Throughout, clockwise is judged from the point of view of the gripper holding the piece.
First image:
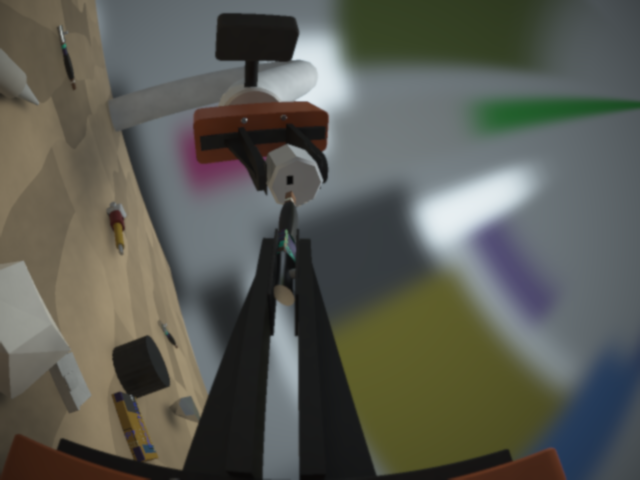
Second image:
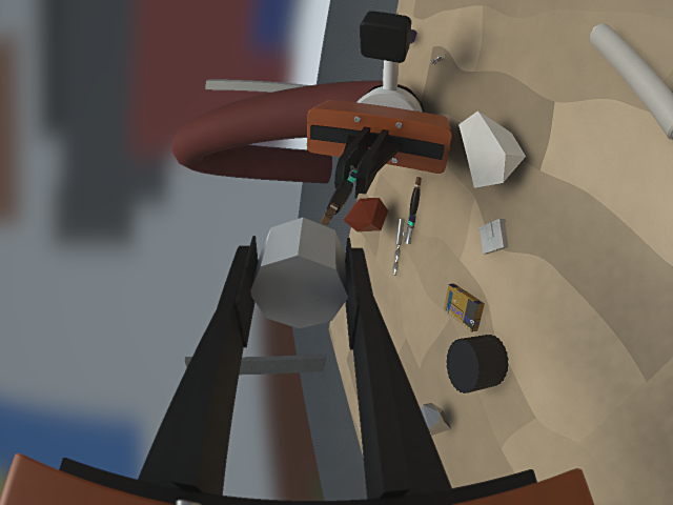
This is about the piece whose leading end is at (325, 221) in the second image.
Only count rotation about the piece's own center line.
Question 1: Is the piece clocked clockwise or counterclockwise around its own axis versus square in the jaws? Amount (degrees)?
23.5° counterclockwise

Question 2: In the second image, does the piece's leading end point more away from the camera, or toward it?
Toward

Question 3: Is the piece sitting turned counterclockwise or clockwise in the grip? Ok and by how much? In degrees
23.5° counterclockwise
